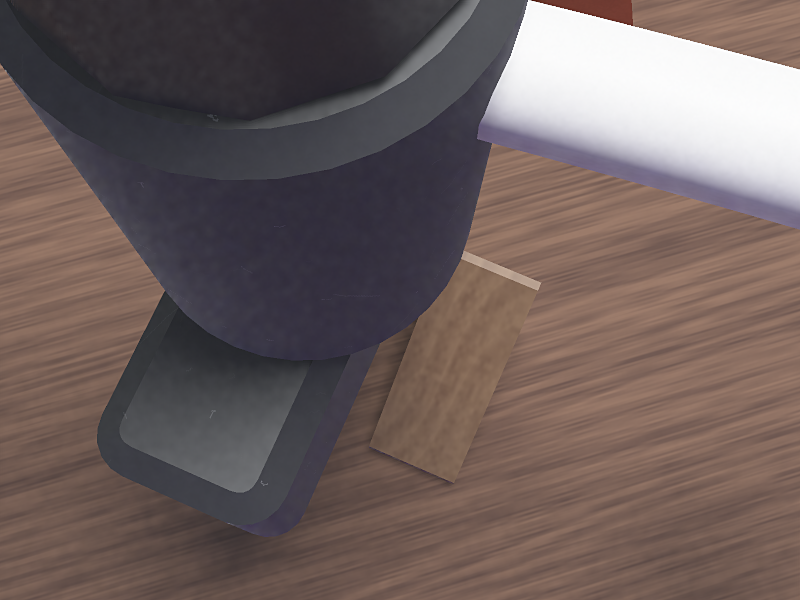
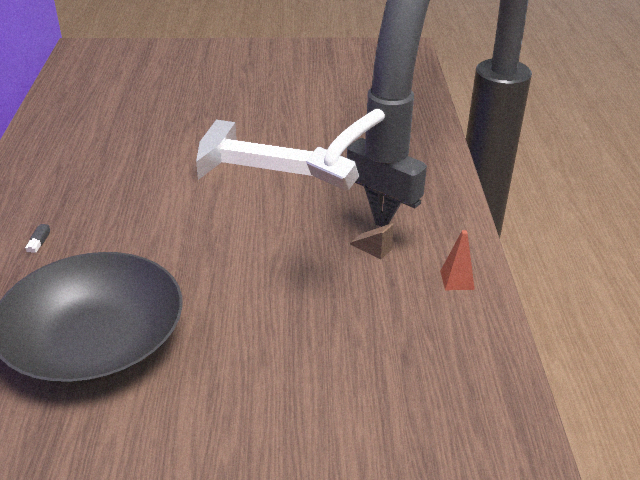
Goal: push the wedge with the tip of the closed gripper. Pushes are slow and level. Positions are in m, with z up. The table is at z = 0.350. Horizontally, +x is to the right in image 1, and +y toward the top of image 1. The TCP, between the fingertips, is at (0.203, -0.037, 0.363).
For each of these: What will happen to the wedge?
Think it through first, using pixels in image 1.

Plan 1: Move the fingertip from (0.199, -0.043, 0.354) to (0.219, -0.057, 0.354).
Center of mass: (458, 350)
Path: (319, 380) to (400, 436)
Looking along the push, its line passes 0.024 m right of the center of mass.
Pushing on the right turns it counterclockwise.
Answer: It slides, and turns counterclockwise by about 20° (seen from above).
